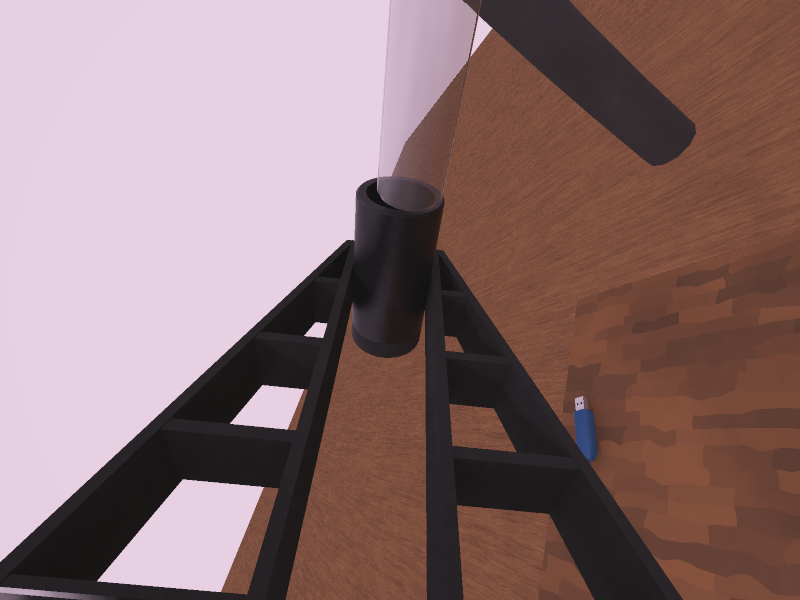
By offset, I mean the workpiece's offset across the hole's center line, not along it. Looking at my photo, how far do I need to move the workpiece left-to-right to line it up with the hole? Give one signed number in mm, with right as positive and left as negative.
-1.5 mm
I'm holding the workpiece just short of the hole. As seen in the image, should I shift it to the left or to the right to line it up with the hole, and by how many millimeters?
To the left, 1.5 mm
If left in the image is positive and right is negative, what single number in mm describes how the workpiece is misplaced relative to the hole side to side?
-1.5 mm
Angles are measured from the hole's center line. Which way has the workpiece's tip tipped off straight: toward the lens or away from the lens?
Away from the lens, by 5.0°.
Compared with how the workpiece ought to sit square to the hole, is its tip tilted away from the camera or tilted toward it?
Away from the camera
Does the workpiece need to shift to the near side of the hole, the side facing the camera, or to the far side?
far
